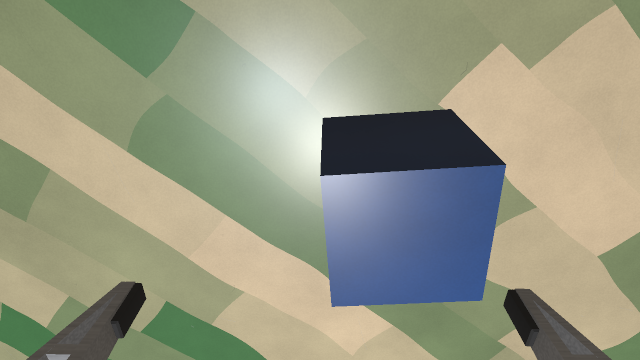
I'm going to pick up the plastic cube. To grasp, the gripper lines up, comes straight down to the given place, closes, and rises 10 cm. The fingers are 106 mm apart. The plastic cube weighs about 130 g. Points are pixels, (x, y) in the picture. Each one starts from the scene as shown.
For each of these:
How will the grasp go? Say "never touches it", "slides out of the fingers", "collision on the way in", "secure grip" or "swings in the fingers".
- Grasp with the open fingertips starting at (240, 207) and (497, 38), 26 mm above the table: slides out of the fingers
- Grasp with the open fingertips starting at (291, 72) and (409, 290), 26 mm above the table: secure grip
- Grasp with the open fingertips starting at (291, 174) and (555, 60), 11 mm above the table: slides out of the fingers
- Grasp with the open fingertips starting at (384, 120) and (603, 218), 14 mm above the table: collision on the way in
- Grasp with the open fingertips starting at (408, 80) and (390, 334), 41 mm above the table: secure grip
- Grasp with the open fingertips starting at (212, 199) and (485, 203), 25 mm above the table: secure grip
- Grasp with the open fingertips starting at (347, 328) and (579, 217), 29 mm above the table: never touches it
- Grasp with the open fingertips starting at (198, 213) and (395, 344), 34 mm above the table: never touches it
